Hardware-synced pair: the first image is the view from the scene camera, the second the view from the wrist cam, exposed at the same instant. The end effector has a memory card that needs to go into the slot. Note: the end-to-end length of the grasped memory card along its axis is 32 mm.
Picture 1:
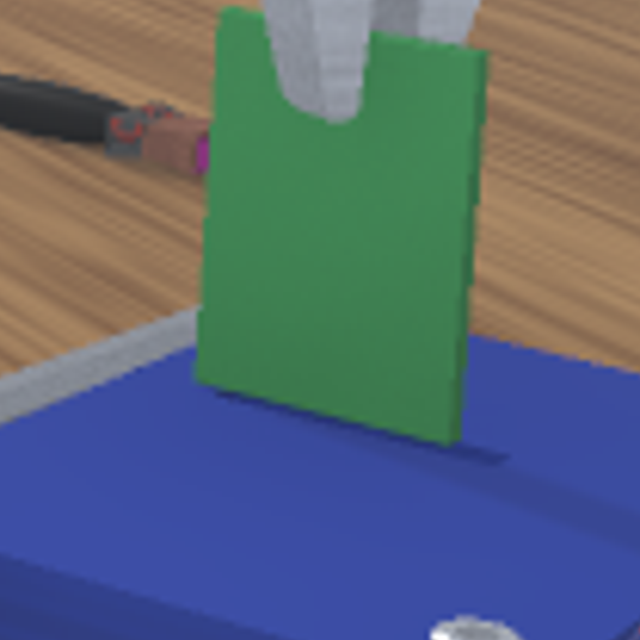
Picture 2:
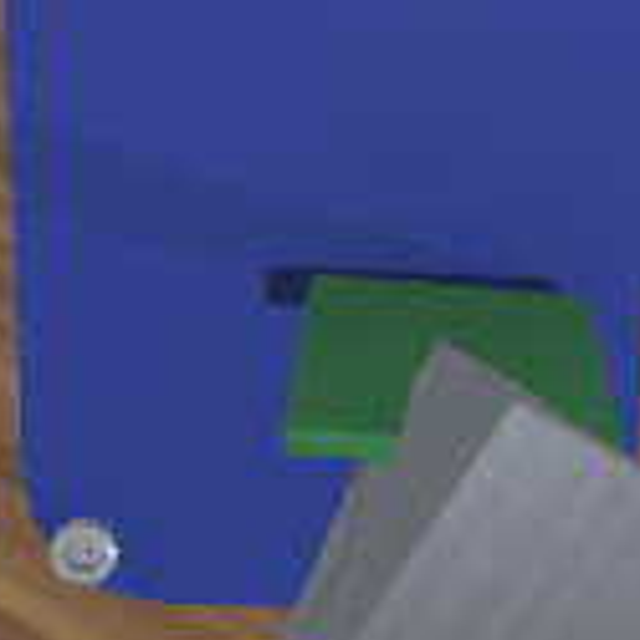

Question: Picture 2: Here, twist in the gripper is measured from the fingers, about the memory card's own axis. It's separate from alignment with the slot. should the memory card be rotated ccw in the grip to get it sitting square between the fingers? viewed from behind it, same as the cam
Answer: no
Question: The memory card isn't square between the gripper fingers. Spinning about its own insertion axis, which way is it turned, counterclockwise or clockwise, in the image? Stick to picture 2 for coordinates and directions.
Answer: counterclockwise
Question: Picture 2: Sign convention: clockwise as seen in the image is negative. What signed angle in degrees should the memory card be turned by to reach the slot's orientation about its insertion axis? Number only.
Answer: 3
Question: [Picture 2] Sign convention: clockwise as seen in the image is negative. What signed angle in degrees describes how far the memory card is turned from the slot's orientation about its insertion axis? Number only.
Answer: -3
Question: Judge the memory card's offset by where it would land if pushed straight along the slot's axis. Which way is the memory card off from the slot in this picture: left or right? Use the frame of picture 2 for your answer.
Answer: right
